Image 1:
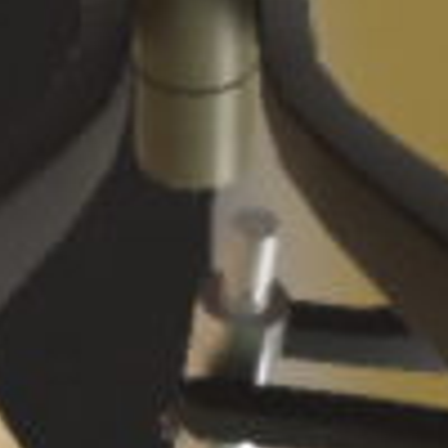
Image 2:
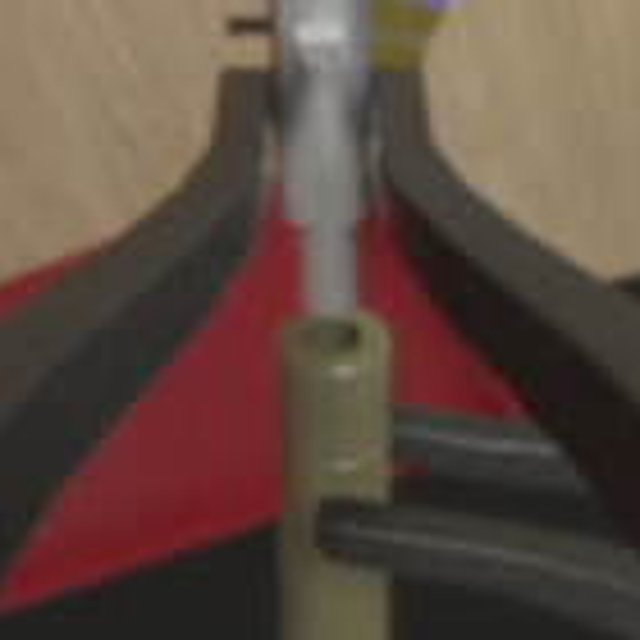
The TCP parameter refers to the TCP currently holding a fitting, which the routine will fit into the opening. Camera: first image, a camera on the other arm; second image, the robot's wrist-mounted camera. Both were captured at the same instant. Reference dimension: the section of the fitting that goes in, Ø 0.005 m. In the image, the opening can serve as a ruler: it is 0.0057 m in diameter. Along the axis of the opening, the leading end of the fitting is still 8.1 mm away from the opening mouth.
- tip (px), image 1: [256, 223]
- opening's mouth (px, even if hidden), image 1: [195, 156]
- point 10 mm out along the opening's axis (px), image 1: [195, 239]
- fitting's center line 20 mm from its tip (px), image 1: [231, 371]
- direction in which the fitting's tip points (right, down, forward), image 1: [0.11, -0.84, -0.53]
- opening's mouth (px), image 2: [331, 336]
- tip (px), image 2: [328, 301]
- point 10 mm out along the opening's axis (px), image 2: [331, 247]
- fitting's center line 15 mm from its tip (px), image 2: [322, 149]
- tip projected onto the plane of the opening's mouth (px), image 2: [328, 374]
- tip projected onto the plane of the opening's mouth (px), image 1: [258, 156]

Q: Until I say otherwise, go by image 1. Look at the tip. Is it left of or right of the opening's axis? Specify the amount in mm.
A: 5.9 mm right

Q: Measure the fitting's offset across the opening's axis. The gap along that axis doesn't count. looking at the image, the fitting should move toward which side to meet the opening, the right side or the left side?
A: the left side

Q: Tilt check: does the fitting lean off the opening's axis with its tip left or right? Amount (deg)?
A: 7° right

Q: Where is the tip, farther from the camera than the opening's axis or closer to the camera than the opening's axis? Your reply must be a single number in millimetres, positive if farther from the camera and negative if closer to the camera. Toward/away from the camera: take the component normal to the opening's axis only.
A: 0.1

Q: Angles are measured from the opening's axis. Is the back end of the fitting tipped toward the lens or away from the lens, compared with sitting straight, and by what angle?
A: Away from the lens, 2°

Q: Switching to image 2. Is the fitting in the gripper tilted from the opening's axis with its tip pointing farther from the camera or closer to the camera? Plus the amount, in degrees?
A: 7° closer
